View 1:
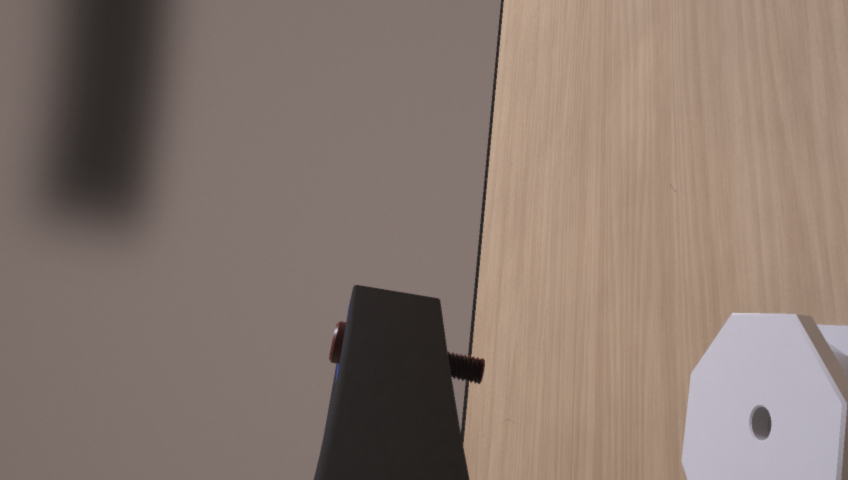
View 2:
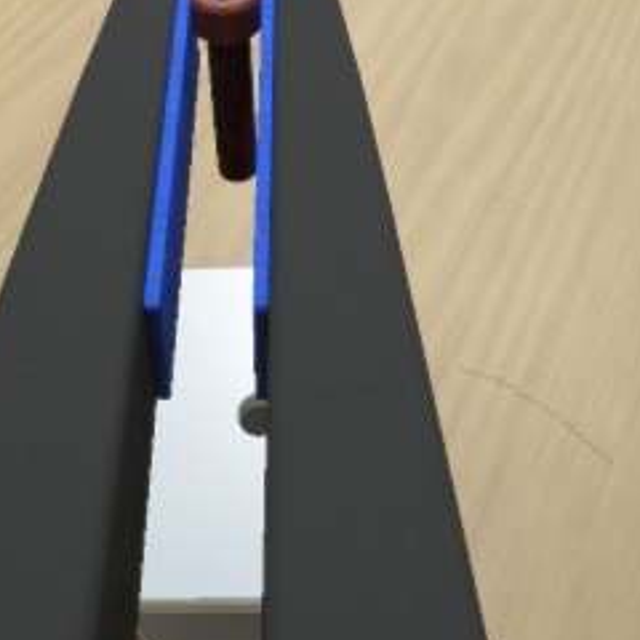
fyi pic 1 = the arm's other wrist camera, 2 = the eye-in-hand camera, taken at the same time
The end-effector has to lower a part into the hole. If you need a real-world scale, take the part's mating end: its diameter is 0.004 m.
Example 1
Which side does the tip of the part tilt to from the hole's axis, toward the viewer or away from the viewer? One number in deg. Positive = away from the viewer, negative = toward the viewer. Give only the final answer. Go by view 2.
-4
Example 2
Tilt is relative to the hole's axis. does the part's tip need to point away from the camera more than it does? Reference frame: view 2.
yes
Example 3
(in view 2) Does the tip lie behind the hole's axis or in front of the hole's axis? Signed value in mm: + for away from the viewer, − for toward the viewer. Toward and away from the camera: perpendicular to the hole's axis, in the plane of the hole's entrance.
2.0
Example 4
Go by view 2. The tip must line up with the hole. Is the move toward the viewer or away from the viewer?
toward
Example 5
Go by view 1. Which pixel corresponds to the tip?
(481, 371)
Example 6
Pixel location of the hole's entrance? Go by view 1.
(759, 423)
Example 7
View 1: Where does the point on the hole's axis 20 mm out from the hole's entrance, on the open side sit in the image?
(635, 404)
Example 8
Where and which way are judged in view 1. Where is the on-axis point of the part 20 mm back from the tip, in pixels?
(350, 344)
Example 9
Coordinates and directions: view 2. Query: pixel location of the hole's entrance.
(259, 414)
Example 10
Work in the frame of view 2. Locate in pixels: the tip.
(238, 167)
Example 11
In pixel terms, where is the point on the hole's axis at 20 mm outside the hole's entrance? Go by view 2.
(250, 321)
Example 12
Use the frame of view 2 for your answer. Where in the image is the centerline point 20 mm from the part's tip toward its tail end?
(226, 9)
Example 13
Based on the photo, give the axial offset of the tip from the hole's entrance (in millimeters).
43.5 mm
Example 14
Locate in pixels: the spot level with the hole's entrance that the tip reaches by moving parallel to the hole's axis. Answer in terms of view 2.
(259, 397)
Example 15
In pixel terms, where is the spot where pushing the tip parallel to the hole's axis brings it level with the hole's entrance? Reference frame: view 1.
(755, 412)
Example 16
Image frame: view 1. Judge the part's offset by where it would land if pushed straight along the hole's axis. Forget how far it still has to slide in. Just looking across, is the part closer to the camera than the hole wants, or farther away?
farther away
